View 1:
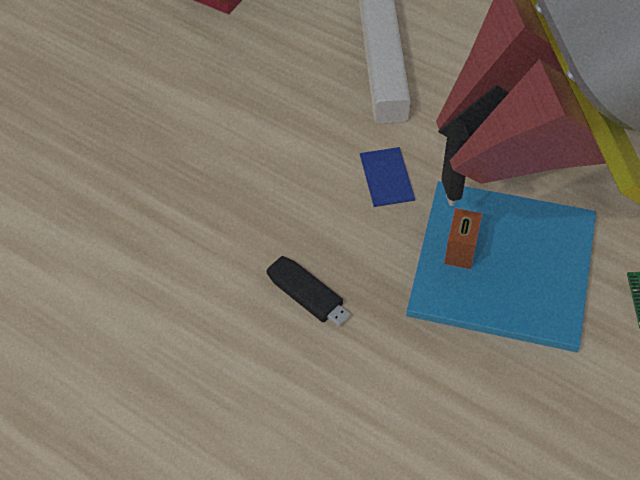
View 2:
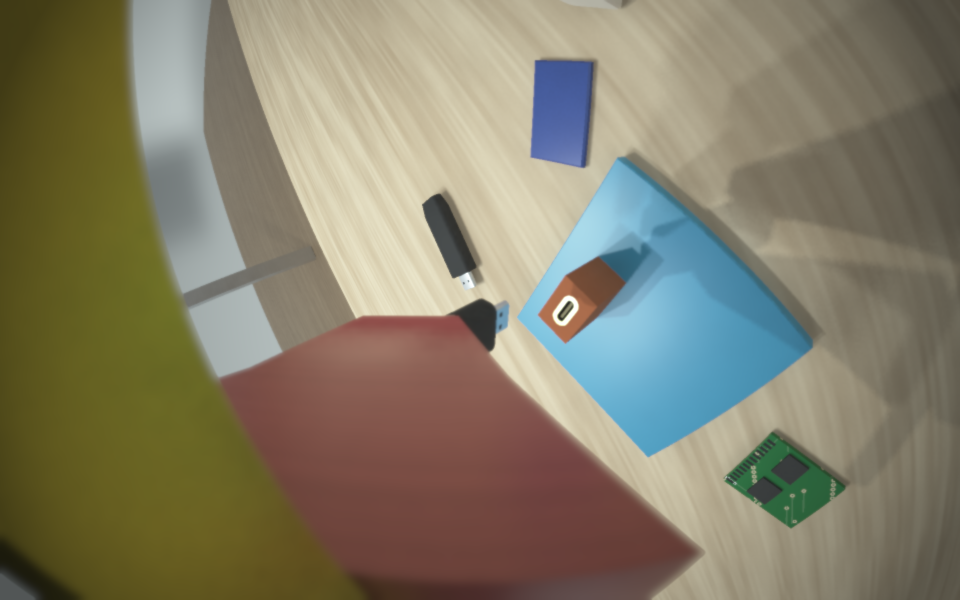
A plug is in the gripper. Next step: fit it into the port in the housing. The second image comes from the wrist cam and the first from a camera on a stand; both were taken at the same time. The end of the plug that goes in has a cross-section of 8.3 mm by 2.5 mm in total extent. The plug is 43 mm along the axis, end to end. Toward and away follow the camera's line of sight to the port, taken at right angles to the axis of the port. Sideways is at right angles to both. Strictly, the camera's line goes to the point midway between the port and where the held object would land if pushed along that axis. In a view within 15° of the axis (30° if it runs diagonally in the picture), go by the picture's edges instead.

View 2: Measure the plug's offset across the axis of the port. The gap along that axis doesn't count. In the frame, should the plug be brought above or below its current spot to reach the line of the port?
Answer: Below
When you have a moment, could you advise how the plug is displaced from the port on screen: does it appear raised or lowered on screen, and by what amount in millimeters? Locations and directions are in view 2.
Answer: Raised, 8.0 mm
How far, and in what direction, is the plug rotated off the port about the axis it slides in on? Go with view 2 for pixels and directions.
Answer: 26 degrees counterclockwise
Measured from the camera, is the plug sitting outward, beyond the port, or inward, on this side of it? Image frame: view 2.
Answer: Outward
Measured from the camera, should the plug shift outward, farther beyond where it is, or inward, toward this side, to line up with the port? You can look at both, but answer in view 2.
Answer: Inward
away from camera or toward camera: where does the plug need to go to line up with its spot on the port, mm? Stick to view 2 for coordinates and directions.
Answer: toward camera, 2.4 mm
